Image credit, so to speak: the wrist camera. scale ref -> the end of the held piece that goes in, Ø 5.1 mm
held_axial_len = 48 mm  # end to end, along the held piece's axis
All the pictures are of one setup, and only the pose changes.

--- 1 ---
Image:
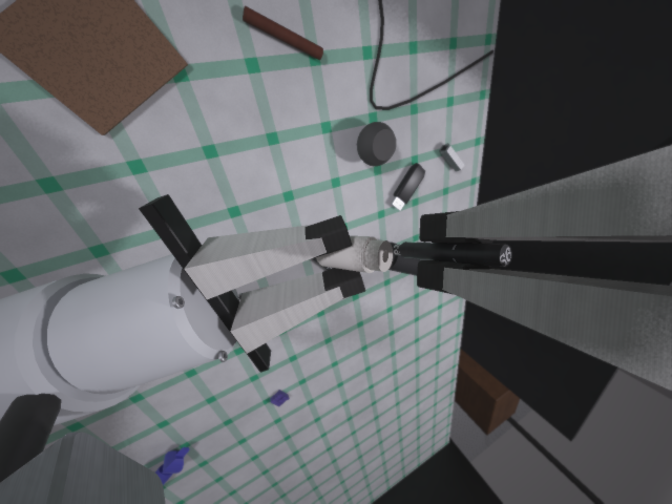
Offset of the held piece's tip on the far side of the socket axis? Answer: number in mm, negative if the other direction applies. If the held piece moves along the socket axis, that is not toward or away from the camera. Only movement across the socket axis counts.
6.9
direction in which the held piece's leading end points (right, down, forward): [-0.53, -0.06, 0.85]

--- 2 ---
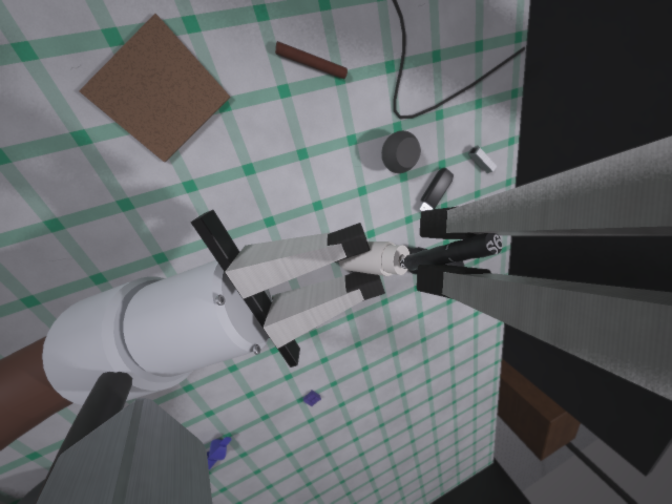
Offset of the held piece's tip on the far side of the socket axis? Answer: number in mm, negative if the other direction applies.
0.3
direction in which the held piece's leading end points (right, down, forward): [-0.34, 0.17, 0.93]

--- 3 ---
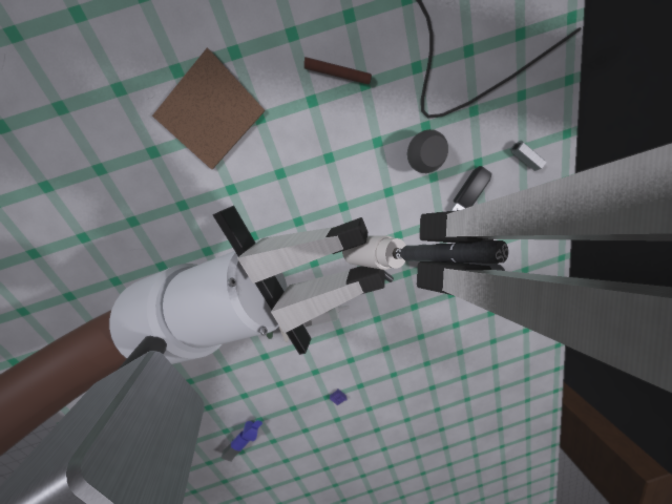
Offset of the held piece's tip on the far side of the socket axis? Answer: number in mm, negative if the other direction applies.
0.0
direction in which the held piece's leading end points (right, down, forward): [-0.46, 0.01, 0.89]

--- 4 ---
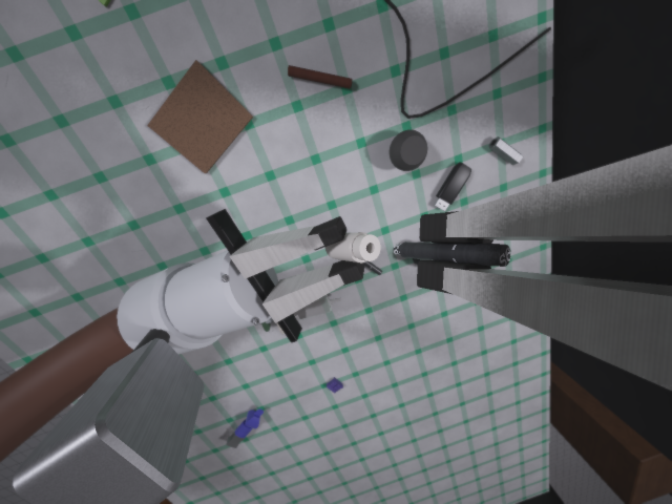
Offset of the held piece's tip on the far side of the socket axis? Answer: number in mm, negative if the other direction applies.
0.0
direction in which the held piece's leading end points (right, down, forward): [-0.53, -0.06, 0.85]

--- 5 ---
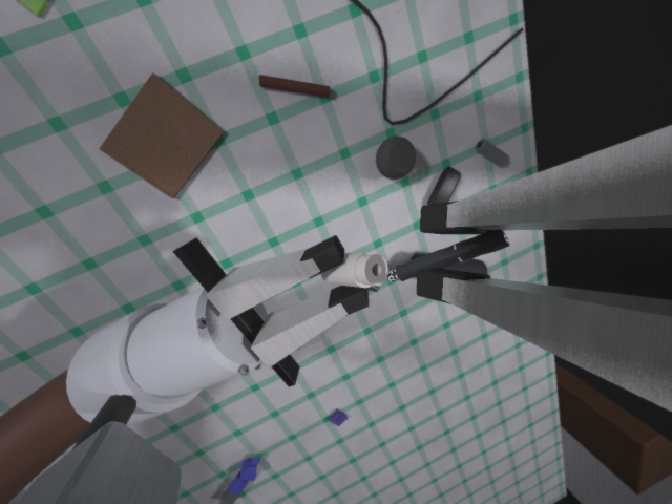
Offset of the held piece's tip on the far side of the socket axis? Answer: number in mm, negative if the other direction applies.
4.9
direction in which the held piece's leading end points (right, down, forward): [-0.70, 0.34, 0.62]

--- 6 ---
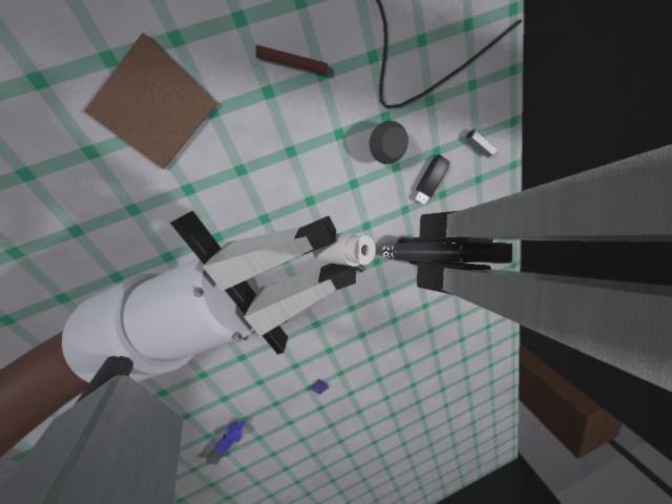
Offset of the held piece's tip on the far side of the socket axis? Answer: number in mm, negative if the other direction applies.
-1.6
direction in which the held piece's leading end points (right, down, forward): [-0.84, -0.02, 0.55]
